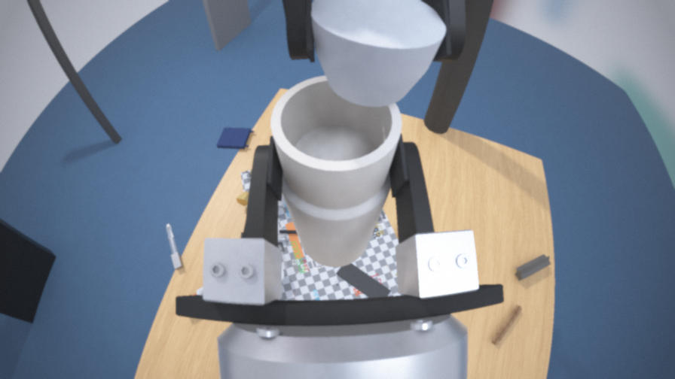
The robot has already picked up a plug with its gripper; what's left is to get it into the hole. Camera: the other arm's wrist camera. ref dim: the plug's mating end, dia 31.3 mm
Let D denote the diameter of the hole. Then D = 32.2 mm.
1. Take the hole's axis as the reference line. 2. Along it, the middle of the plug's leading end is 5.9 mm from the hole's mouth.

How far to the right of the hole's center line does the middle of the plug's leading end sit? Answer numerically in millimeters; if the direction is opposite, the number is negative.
8.4
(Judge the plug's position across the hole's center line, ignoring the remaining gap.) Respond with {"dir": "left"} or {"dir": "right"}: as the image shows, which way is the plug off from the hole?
{"dir": "right"}
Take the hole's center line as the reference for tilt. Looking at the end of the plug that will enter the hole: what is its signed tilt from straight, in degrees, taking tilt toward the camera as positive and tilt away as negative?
-2.6°
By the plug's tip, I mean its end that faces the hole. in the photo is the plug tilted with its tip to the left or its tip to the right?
left
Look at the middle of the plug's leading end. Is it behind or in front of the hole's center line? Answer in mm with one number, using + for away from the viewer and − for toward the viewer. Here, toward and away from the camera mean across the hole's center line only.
11.4
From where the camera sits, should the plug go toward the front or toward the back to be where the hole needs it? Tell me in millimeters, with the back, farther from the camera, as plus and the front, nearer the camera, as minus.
-11.4 mm
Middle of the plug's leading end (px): (368, 77)
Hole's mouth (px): (336, 115)
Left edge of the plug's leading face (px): (327, 73)
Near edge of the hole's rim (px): (330, 161)
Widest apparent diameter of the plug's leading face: 82 px
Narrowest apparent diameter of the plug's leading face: 52 px
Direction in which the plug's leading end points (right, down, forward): [-0.04, 0.42, 0.90]
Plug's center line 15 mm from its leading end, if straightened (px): (373, 34)
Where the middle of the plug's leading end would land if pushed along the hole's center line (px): (366, 91)
